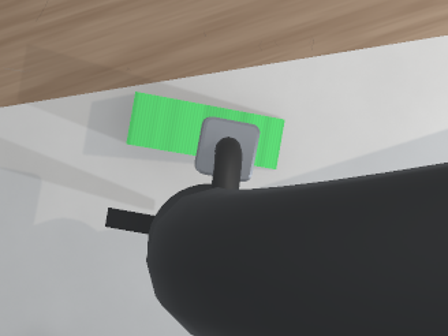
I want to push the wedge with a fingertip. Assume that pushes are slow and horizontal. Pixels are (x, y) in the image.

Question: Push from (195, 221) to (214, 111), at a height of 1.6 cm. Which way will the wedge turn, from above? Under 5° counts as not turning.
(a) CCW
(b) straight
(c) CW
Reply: a

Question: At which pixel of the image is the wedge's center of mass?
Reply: (185, 127)

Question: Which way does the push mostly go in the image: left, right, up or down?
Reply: up
